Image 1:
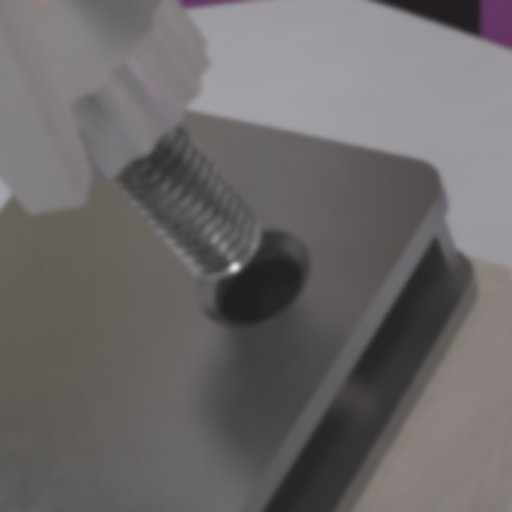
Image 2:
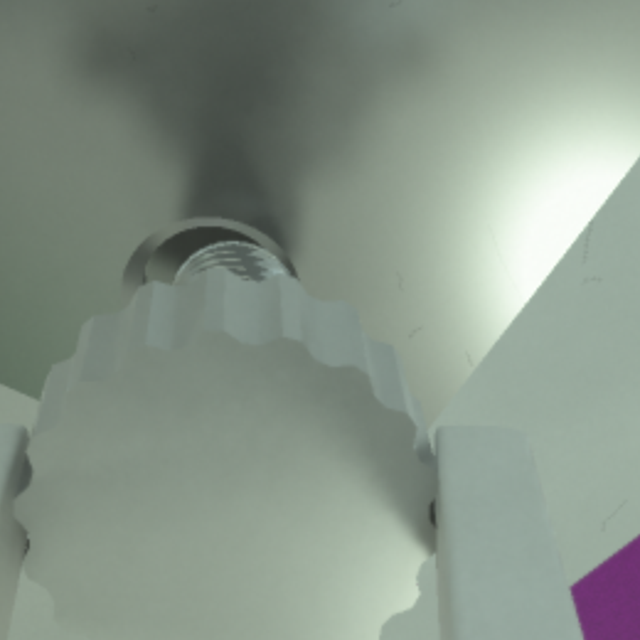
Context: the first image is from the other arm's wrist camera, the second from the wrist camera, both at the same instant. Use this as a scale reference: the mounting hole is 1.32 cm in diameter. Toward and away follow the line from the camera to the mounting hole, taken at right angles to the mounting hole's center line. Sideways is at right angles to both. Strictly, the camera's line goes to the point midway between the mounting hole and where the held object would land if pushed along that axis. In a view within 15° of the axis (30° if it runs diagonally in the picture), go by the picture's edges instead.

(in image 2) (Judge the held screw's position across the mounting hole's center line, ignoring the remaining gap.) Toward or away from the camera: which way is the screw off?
Toward the camera

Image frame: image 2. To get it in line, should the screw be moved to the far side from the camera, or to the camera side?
To the far side from the camera, 2.7 mm.

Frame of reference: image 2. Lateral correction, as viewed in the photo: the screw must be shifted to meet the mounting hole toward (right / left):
Left

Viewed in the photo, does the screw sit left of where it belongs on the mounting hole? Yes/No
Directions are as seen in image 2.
No

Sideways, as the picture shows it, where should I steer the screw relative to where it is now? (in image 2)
Further left

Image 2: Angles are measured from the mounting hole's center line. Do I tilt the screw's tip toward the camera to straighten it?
Yes.

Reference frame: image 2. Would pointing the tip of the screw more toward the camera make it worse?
No
